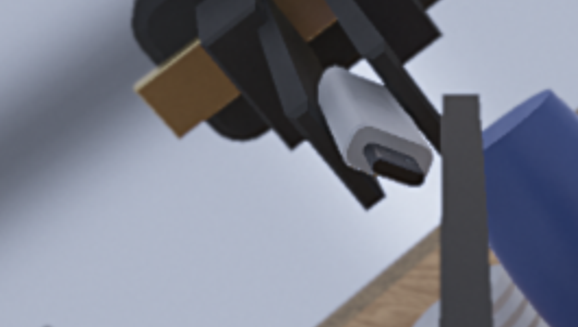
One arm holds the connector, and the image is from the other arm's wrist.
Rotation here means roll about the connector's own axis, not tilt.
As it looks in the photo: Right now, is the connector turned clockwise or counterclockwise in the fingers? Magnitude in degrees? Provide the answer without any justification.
counterclockwise, 30 degrees
